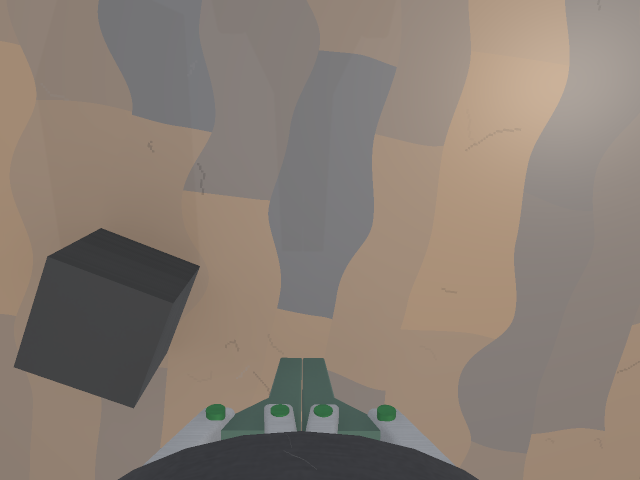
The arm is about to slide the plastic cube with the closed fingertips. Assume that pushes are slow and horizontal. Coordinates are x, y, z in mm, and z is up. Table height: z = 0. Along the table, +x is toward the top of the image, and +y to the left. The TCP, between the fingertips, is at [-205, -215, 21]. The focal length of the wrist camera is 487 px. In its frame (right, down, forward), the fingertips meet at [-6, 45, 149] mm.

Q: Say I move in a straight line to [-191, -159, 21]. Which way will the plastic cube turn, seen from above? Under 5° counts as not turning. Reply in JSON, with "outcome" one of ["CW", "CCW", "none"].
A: {"outcome": "CW"}

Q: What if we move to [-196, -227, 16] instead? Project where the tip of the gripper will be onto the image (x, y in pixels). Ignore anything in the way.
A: [337, 352]

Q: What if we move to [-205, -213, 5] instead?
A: [294, 361]
